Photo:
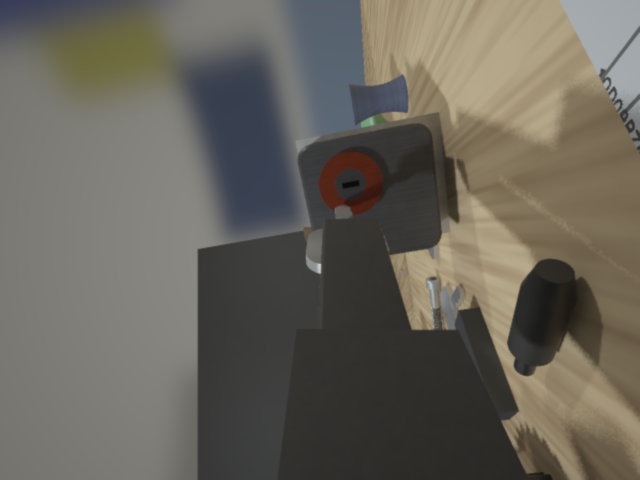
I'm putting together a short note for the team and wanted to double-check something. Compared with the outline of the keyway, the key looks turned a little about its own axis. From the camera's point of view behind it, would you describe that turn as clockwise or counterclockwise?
Clockwise
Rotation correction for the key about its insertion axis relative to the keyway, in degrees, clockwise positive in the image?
-11
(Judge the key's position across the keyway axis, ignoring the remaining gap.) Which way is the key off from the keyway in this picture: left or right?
left
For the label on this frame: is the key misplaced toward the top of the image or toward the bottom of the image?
Bottom
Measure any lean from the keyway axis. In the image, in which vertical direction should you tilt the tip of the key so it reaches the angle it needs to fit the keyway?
Down
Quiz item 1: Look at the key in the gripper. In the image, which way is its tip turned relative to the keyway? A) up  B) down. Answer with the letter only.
A
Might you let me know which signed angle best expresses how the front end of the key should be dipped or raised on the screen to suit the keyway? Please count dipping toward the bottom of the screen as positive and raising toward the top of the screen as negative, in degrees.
+10°
